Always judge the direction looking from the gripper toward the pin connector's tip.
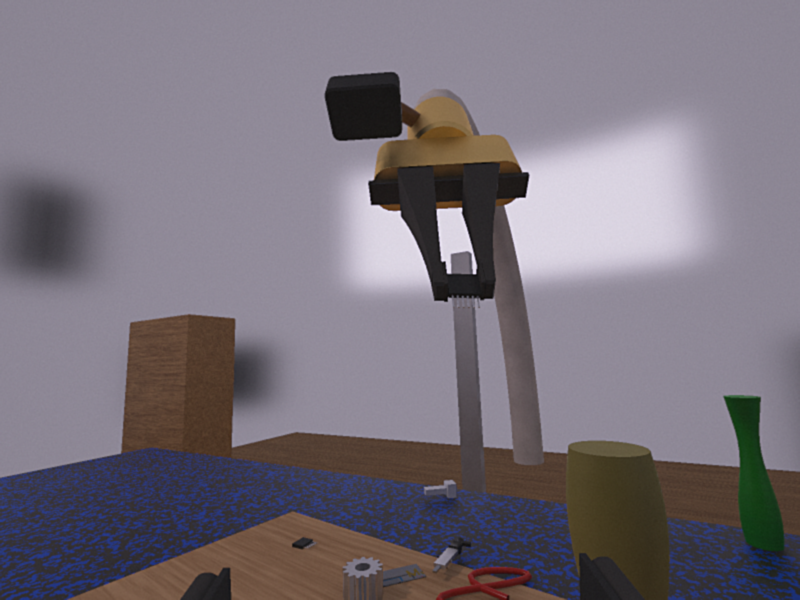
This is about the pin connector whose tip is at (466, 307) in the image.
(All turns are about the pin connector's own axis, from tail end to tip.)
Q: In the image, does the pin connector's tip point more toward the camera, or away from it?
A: toward
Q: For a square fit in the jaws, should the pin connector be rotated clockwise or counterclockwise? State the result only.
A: clockwise
